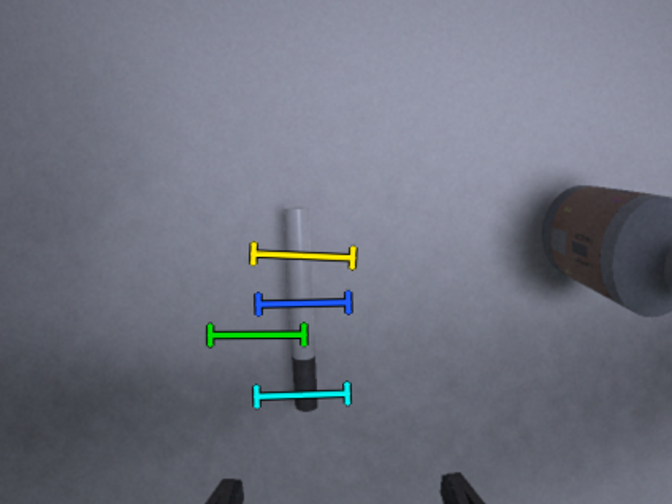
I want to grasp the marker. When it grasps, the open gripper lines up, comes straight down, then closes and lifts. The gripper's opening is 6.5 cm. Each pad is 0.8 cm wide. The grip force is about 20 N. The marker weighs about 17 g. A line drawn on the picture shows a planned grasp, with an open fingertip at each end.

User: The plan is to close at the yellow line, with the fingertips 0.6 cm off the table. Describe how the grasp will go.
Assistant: It's held firmly, and lifts cleanly.
